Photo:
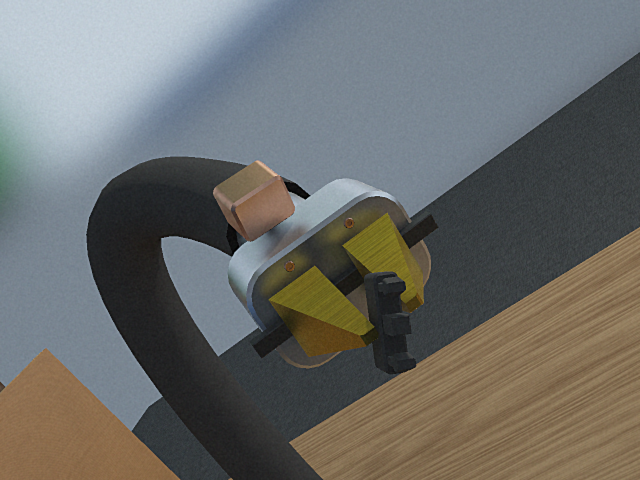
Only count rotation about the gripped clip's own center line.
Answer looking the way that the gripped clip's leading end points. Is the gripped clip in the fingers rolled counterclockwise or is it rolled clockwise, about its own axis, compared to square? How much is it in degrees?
Counterclockwise, 29 degrees
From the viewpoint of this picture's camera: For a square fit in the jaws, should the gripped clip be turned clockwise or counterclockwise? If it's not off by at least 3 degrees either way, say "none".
Counterclockwise
